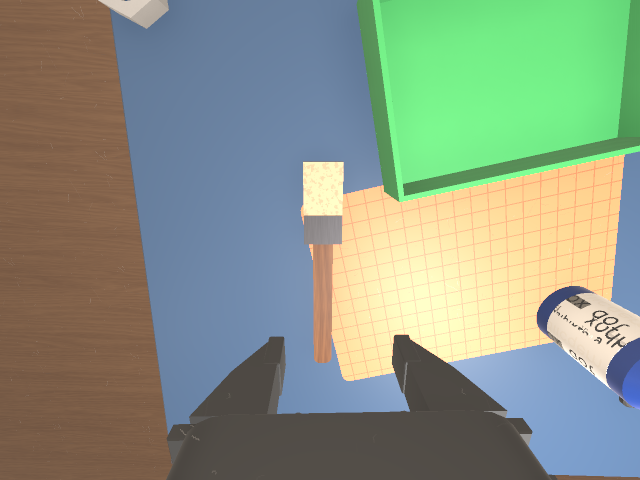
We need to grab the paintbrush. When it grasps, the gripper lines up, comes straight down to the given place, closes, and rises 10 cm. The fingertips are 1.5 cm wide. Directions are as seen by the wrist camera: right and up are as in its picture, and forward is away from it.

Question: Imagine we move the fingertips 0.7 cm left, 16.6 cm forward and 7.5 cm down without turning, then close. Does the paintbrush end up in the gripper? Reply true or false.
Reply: false
